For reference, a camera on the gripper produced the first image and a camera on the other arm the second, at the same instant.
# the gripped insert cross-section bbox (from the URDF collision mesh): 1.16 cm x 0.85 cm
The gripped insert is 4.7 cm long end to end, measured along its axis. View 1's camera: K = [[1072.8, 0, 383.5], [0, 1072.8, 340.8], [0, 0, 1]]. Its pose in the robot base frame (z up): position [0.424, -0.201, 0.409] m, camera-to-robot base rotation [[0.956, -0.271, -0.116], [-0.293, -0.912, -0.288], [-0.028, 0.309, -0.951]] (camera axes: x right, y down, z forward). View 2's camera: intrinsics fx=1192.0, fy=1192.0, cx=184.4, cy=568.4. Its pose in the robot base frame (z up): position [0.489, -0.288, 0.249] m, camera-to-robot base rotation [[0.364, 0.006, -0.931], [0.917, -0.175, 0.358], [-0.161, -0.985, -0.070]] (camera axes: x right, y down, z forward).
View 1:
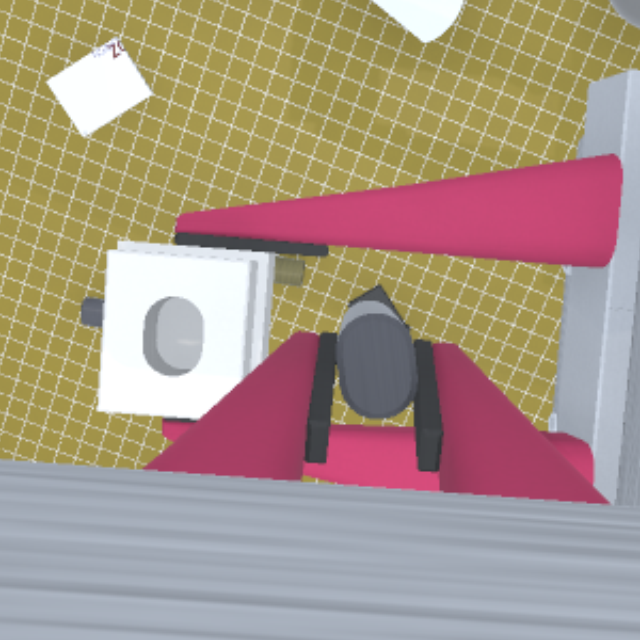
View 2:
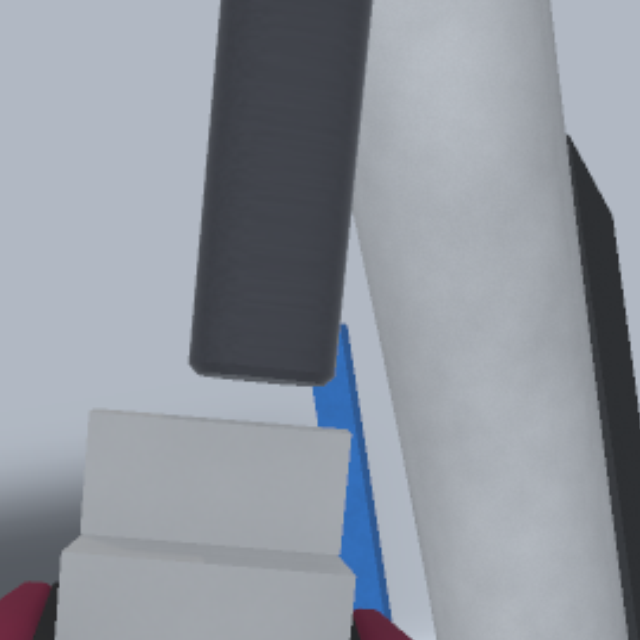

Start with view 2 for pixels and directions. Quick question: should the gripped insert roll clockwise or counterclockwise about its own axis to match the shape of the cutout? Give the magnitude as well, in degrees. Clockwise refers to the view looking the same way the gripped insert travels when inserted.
clockwise, 11 degrees
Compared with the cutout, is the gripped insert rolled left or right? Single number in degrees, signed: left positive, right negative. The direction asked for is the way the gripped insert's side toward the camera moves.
-11
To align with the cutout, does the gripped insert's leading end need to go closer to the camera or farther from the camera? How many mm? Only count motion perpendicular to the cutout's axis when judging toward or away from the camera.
farther, 29.8 mm
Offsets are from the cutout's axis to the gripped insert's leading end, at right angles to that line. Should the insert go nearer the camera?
No
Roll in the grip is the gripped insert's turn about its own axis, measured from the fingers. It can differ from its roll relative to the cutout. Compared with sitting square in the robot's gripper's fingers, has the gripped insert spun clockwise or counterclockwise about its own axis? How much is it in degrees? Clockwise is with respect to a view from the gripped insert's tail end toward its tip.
counterclockwise, 11 degrees
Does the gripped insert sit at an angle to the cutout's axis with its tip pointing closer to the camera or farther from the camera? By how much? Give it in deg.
0 degrees
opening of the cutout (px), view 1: (173, 336)
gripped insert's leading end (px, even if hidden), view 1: (370, 338)
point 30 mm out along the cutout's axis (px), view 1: (130, 353)
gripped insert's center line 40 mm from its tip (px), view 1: (375, 361)
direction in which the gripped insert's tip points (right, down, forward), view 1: [-0.03, -0.07, 1.00]
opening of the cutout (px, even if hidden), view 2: (217, 421)
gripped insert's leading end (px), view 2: (260, 380)
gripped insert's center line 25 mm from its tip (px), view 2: (292, 48)
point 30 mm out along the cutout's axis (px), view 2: (242, 122)
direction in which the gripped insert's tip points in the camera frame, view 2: [-0.09, 0.99, 0.10]
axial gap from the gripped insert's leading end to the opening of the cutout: 2.7 mm
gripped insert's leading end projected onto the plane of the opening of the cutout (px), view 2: (257, 414)
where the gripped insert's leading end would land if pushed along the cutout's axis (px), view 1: (370, 337)
